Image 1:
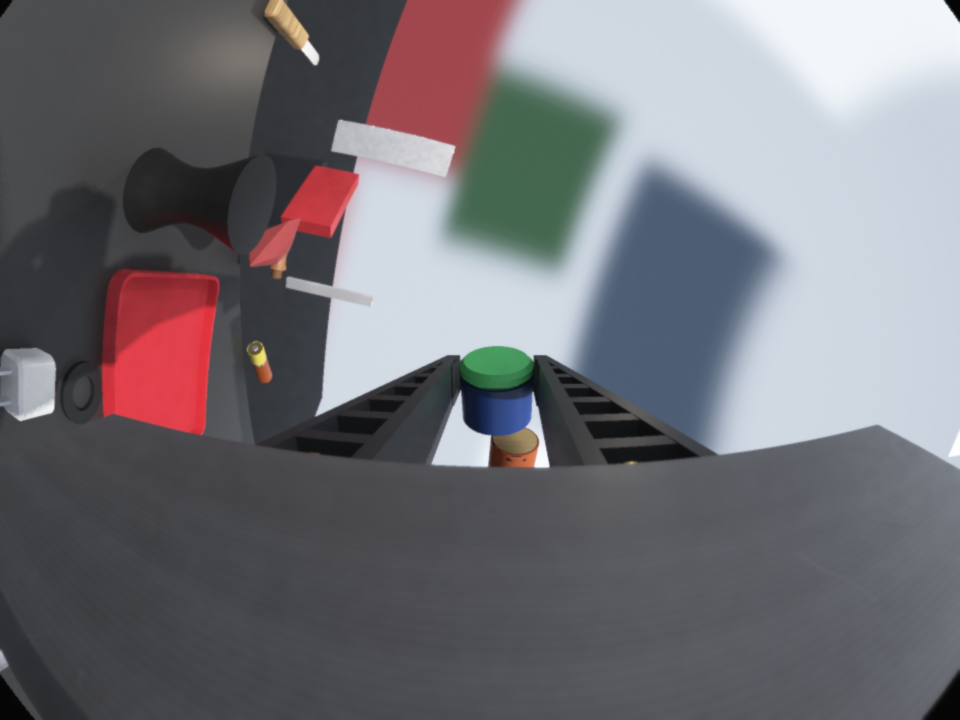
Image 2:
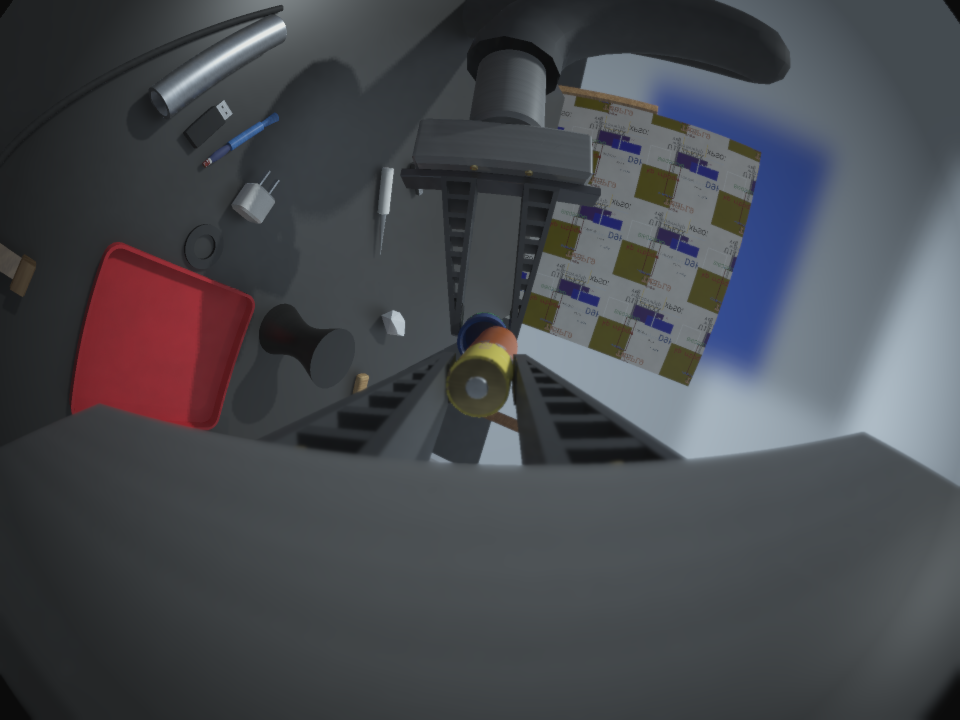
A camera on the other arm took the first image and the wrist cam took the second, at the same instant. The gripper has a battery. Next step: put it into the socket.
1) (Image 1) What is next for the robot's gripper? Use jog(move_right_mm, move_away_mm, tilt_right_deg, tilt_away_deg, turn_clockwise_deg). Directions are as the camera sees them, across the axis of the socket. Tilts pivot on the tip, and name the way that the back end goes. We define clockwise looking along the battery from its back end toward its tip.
jog(-7.7, 0.7, 5, 0, 0)
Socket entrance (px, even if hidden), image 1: [497, 414]
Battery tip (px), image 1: [515, 438]
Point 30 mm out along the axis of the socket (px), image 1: [497, 468]
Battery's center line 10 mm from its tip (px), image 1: [512, 456]
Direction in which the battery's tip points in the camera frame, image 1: [0.06, -0.91, -0.42]
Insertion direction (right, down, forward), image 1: [-0.03, -0.91, -0.40]
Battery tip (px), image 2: [497, 346]
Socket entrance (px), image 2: [482, 342]
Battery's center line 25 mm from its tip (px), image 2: [491, 357]
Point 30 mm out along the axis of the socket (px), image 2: [480, 353]
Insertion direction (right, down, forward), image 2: [0.05, -0.19, 0.98]
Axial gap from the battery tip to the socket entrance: 12.1 mm
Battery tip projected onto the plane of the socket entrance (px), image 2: [497, 342]
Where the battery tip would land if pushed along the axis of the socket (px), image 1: [515, 415]
